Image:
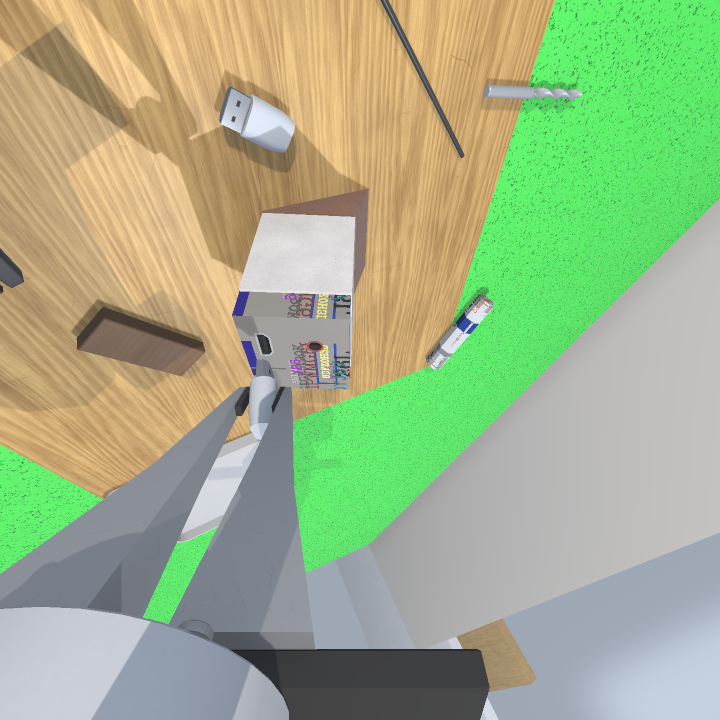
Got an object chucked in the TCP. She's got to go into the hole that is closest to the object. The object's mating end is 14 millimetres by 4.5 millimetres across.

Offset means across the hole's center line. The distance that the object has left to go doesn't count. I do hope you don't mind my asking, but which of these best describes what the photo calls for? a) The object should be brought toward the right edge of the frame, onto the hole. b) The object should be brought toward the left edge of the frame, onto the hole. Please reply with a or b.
b

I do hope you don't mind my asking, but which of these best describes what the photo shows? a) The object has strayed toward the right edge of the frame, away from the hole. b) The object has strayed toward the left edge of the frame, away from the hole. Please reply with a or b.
a

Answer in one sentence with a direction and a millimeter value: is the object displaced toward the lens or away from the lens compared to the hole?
It is displaced 4.5 mm toward the lens.

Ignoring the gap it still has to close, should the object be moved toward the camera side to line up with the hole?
No

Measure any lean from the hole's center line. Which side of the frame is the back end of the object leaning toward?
Right

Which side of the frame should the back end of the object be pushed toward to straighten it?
Left

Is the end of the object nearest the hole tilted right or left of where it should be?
left
